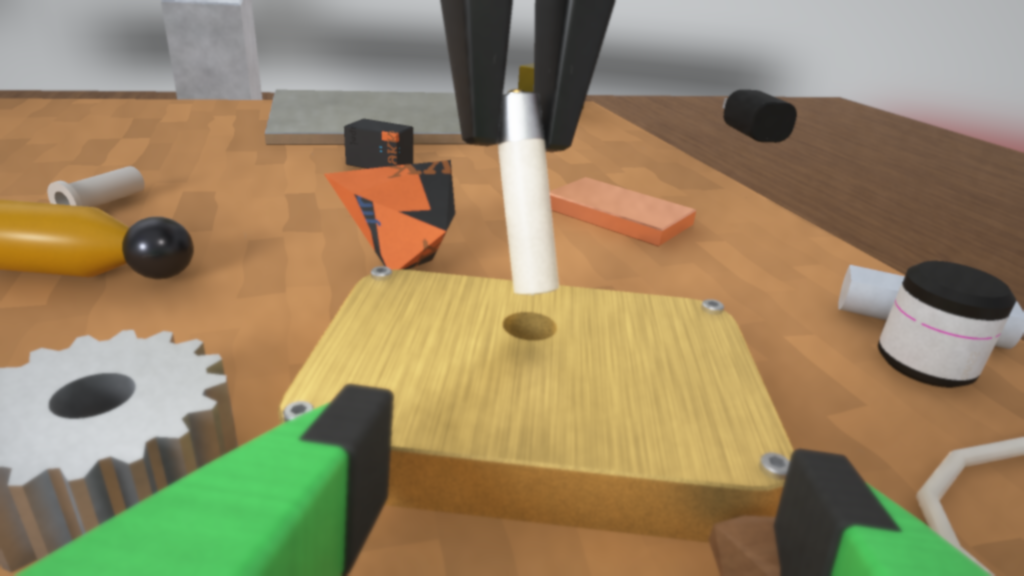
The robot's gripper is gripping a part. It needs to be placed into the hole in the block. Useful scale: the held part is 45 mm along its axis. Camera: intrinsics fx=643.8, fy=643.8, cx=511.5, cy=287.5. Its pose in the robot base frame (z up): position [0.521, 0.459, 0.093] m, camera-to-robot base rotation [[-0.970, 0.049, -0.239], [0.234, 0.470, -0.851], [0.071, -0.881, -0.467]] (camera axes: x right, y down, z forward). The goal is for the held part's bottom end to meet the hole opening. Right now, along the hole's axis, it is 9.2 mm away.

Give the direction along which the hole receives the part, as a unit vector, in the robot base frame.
[0.00, 0.00, -1.00]
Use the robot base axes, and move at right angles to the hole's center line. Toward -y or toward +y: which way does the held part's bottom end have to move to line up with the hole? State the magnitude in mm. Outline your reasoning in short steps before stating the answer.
Move to the right ≈ -0.8 mm, along [-0.95, 0.31, 0.00]
Move away from the viewer ≈ -0.4 mm, along [-0.31, -0.95, 0.00]
y: -0.8 × 0.31 + -0.4 × -0.95 = 0.1 mm
Answer: +y, 0.1 mm
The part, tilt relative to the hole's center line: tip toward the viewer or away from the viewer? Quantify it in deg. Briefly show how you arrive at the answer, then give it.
If it were straight, the part would be seen about 62° from end-on
It's seen about 83° from end-on
Its top leans 83 - 62 = 21° away from the viewer, so its tip points toward the viewer
Answer: Toward, 21 degrees
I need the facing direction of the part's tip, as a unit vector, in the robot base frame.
[-0.09, 0.39, -0.92]
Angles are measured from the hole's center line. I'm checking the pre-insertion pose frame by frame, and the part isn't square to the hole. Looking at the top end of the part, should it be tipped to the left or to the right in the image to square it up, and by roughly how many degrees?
To the right, about 12°
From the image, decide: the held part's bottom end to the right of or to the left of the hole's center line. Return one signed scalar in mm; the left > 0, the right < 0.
-0.8
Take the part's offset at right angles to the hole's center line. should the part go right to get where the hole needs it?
no
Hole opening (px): (529, 325)
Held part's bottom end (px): (536, 291)
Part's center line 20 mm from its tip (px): (527, 204)
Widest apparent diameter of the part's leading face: 43 px
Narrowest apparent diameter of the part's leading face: 6 px
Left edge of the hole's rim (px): (502, 322)
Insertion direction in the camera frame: [-0.07, 0.88, 0.47]
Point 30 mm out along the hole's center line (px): (541, 206)
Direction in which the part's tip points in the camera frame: [0.11, 0.99, 0.12]
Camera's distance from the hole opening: 15.3 cm
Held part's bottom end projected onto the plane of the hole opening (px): (533, 325)
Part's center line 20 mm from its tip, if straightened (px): (544, 209)
